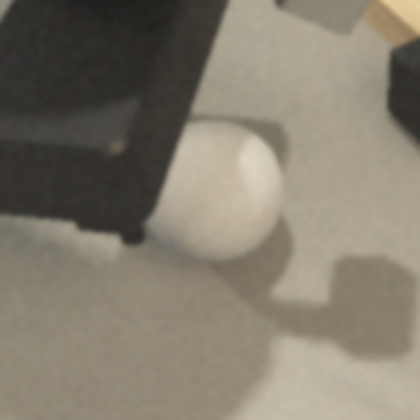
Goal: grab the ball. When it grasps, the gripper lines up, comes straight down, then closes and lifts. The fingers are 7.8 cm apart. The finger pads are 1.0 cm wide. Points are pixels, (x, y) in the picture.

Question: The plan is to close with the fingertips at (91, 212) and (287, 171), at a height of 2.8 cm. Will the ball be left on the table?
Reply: No.
